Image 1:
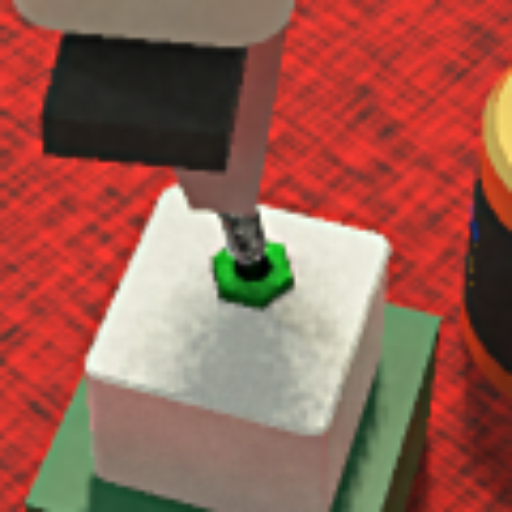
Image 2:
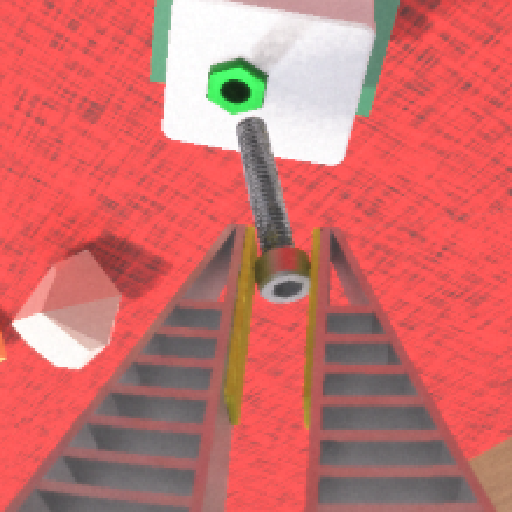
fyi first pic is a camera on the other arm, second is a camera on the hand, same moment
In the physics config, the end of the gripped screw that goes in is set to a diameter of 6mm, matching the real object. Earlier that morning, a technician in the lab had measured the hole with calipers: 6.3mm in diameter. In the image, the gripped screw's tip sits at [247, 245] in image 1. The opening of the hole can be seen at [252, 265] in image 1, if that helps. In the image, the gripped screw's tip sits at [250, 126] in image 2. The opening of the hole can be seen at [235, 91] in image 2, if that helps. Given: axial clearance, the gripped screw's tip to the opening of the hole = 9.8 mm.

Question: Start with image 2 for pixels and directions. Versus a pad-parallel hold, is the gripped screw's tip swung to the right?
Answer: no
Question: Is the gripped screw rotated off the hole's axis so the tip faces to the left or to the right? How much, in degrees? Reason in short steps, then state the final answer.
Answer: Tip at [250, 126]
30 mm back along its center line: [279, 254]
If it were straight, that would be at [232, 247]
The difference has a component of 47.9 px to the right
At about 6.14 px/mm, that's 47.9 / 6.14 = 7.8 mm
Its rear end leans asin(7.8 / 30) = 15° that way, so its tip points to the left
Answer: left, 15°
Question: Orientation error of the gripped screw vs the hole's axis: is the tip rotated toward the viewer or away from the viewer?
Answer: toward
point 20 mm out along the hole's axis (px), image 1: [252, 179]
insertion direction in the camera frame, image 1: [-0.02, 0.72, 0.70]
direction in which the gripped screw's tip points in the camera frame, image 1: [0.10, 0.53, 0.84]
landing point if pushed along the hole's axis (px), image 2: [256, 93]
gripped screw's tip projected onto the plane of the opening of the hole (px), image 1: [246, 286]
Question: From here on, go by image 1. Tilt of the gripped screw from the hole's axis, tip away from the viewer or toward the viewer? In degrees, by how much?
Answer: away, 14°
